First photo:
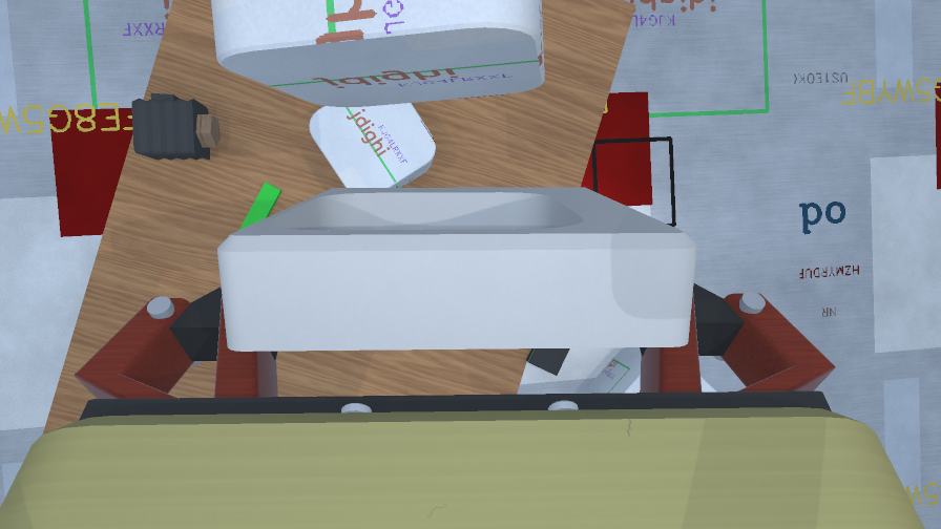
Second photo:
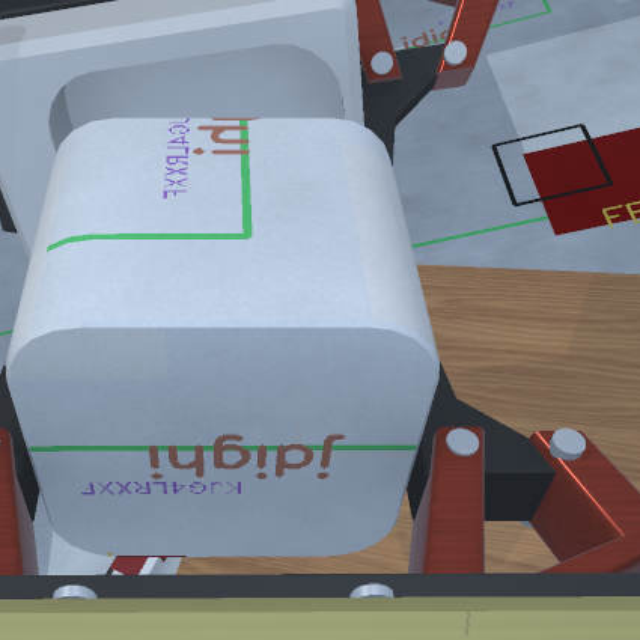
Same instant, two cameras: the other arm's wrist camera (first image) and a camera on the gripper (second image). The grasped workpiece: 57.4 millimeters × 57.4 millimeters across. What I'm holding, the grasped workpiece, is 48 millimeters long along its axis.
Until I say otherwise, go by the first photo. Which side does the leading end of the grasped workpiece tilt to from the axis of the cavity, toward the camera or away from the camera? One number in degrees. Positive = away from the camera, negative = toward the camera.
-8
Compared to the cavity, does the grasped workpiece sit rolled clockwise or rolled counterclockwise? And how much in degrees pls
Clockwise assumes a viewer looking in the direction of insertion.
clockwise, 10°
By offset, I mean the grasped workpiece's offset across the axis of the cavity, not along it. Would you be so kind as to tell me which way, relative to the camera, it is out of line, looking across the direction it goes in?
Toward the camera
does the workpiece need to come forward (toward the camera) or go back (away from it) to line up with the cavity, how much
back, 2.1 mm
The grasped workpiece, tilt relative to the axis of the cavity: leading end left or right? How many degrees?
right, 2°
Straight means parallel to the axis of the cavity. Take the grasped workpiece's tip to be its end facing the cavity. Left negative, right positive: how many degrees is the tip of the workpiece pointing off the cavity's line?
2°
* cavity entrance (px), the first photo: (431, 206)
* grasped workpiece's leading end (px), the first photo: (403, 77)
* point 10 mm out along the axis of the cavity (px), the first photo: (430, 161)
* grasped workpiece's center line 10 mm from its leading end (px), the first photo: (399, 27)
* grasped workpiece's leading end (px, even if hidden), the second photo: (222, 255)
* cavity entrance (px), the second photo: (209, 197)
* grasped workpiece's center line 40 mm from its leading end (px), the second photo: (223, 422)
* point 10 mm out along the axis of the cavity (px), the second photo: (205, 221)
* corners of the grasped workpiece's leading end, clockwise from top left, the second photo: (48, 119), (395, 119), (354, 357), (91, 357)
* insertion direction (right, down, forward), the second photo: [0.07, -0.66, 0.75]
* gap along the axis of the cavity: 27.3 mm
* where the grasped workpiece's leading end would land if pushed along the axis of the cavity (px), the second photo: (231, 184)
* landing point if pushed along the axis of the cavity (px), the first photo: (406, 208)
